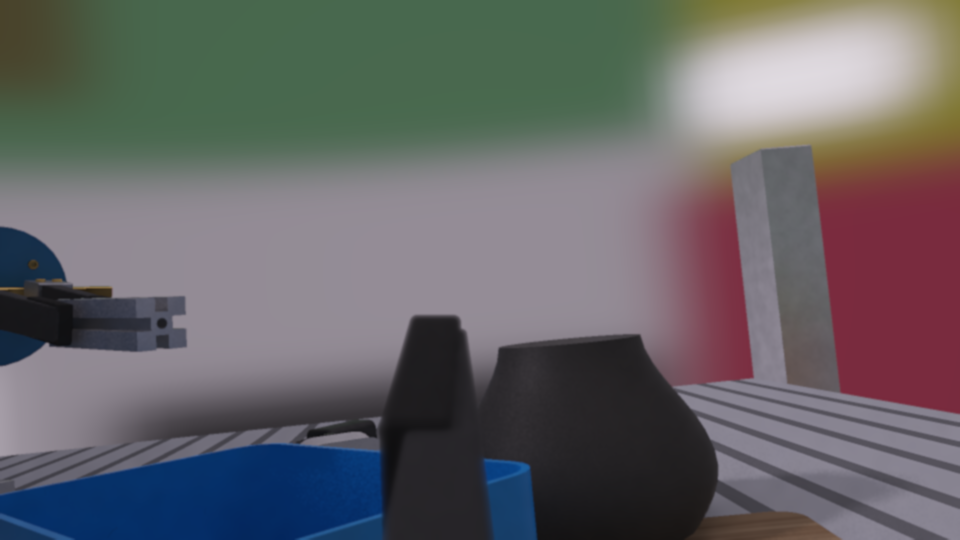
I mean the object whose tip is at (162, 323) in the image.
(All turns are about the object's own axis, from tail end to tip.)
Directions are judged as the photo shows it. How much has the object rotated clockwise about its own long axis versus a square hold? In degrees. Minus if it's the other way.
-1
